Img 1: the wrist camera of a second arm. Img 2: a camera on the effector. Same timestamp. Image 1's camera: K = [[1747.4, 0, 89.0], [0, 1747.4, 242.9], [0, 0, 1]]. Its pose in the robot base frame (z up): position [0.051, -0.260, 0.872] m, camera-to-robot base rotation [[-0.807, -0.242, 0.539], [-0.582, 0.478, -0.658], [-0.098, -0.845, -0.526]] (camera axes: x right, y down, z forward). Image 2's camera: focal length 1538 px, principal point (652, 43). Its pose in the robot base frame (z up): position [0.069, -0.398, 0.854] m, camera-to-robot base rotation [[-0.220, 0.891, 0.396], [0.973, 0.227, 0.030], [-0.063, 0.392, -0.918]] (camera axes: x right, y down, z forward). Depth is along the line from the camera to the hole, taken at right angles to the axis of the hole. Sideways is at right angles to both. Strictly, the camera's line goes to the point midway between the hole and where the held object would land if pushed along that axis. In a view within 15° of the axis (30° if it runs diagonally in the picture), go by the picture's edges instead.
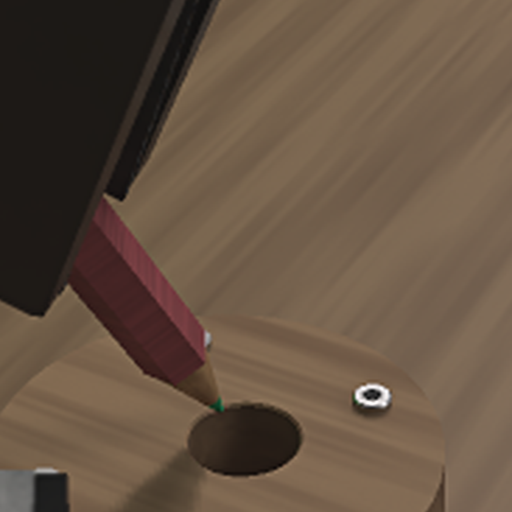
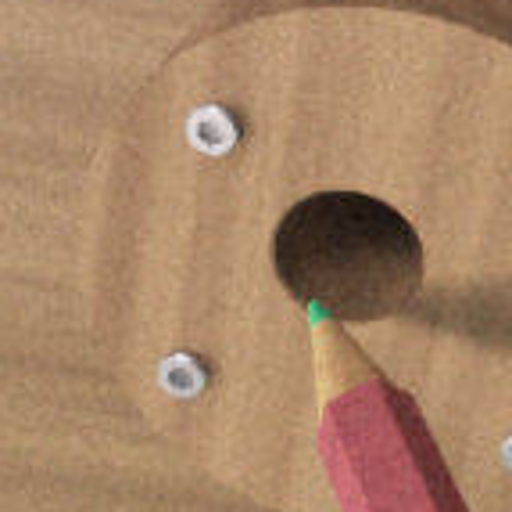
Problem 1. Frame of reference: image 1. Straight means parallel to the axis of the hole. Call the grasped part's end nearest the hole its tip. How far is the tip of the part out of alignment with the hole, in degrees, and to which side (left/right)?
17 degrees, right
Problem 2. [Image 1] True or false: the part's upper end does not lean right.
true
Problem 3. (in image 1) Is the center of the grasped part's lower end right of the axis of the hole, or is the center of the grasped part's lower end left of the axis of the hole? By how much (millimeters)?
Left, 2.9 mm
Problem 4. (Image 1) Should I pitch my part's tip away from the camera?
No.
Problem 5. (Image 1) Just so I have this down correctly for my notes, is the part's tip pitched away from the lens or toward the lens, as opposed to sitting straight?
Away
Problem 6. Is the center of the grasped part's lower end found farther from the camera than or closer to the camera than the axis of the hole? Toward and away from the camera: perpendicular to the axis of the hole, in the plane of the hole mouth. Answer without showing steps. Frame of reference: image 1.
Farther
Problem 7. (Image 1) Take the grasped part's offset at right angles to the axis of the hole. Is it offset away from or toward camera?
Away
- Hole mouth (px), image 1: (243, 438)
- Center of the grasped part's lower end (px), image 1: (220, 409)
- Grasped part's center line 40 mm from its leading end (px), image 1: (111, 273)
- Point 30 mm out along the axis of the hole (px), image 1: (231, 255)
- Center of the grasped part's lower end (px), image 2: (314, 303)
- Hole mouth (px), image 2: (349, 259)
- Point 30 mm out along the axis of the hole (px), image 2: (262, 444)
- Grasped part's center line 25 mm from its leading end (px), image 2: (386, 469)
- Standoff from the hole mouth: 1.3 mm
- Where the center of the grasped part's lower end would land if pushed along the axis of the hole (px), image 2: (317, 297)
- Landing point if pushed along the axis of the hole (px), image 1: (221, 416)
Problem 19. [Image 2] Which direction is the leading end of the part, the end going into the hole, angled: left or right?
left
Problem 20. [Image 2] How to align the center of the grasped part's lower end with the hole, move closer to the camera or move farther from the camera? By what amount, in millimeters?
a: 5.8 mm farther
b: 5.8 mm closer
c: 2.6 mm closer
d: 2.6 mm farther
b
